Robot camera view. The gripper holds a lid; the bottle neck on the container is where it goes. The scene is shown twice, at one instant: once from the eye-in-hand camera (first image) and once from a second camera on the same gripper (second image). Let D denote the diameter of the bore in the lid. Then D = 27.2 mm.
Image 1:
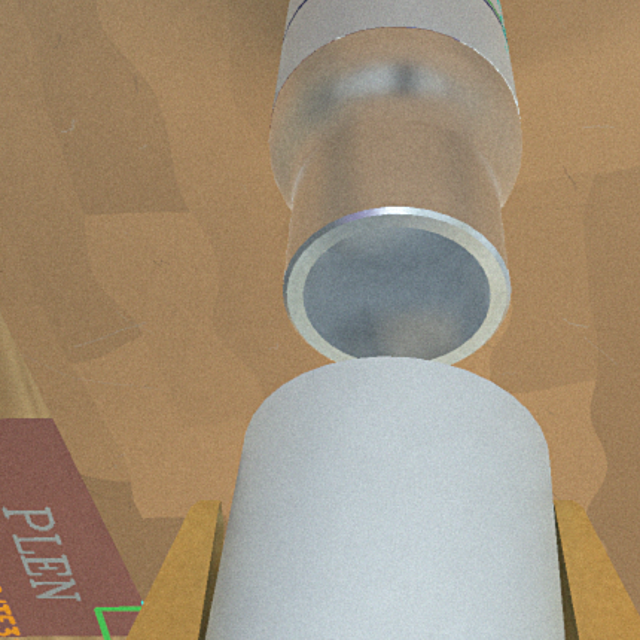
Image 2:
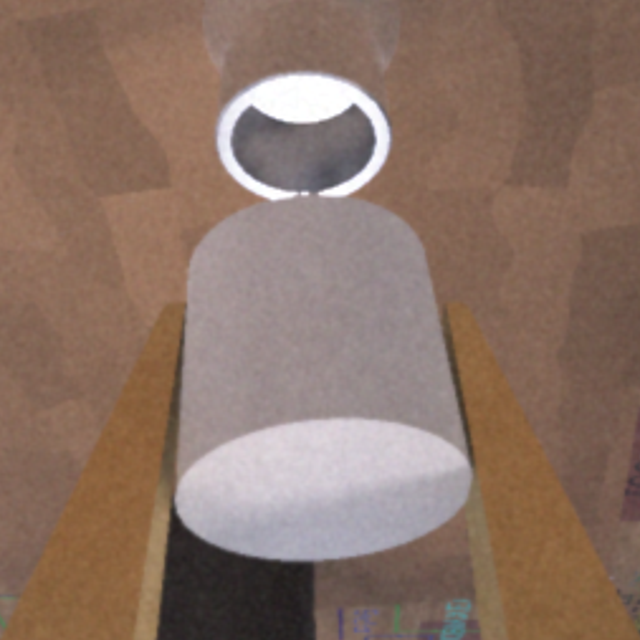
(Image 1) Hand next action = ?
Tilt the lid's tail end 3° right, pivoting on its leading end. Then slide it straight on.

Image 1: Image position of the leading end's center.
[395, 462]

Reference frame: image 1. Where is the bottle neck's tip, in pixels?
[396, 299]

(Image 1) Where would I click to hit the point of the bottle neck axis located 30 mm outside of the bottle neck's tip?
[398, 521]

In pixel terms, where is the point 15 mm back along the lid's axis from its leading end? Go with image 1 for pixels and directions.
[387, 600]

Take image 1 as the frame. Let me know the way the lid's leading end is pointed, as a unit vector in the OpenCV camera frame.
[0.06, -0.60, 0.80]

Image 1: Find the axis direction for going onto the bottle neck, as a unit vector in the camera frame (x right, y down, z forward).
[0.01, -0.61, 0.79]

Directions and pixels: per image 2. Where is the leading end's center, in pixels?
[307, 273]

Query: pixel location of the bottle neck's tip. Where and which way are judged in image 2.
[303, 143]

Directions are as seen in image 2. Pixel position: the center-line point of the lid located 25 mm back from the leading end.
[323, 472]

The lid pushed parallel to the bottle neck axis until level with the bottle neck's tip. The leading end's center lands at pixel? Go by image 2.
[305, 145]

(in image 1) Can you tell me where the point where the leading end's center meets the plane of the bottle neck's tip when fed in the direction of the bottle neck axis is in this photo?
[394, 297]
